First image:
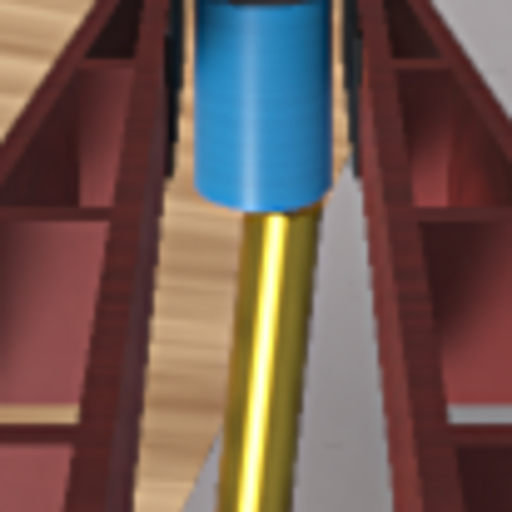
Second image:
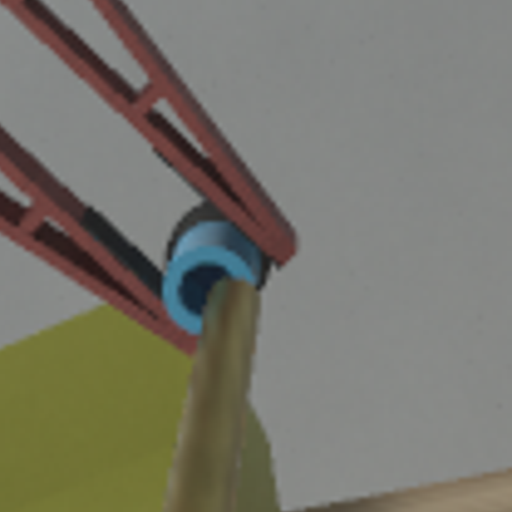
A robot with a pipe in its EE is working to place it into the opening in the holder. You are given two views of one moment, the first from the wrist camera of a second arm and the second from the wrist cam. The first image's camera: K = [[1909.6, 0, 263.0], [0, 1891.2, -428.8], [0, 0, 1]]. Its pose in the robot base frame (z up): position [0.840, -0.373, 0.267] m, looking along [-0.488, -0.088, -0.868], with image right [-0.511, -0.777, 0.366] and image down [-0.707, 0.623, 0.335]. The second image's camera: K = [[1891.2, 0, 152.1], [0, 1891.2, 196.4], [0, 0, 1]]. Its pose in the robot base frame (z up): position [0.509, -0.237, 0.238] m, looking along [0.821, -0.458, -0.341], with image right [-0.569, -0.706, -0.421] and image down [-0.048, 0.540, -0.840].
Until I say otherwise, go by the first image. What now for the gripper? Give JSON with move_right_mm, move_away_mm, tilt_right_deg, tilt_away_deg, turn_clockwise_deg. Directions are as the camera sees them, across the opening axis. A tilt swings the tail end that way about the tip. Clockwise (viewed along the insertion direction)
{"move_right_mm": -1.9, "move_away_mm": -3.1, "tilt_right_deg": 5, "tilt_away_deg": -4, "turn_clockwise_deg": 0}
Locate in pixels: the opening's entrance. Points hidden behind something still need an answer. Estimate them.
(263, 180)
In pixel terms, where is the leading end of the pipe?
(284, 197)
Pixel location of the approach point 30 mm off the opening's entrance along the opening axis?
(263, 488)
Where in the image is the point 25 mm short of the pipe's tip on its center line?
(260, 436)
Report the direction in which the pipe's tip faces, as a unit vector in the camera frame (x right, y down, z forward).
[0.09, -0.98, -0.19]
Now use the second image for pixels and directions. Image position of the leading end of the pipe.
(234, 302)
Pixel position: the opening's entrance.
(208, 291)
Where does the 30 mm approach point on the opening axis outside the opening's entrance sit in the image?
(193, 346)
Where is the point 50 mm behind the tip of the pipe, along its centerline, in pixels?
(207, 456)
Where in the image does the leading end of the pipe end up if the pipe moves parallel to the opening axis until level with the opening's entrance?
(235, 297)
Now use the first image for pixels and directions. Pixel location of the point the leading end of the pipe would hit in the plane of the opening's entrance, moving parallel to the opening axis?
(284, 165)
